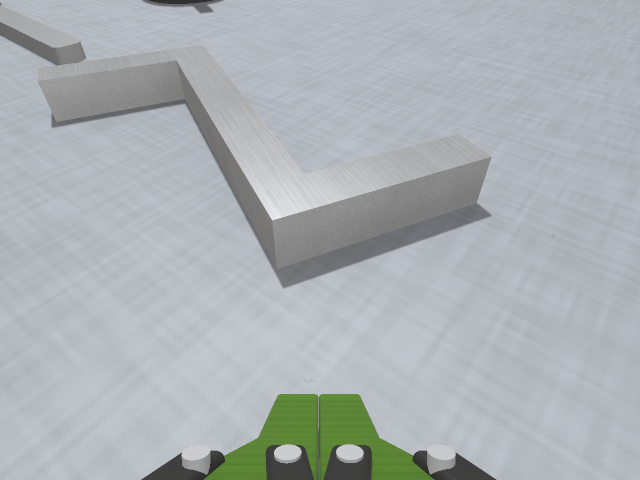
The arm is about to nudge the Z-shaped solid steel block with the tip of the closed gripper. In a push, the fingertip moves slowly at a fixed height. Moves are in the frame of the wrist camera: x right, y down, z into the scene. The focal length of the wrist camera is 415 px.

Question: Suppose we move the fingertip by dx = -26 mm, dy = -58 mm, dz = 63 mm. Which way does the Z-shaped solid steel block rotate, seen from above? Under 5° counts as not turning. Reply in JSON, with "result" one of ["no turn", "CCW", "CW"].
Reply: {"result": "no turn"}

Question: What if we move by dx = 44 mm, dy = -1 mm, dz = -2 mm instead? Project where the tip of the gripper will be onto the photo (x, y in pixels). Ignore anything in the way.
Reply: [506, 416]
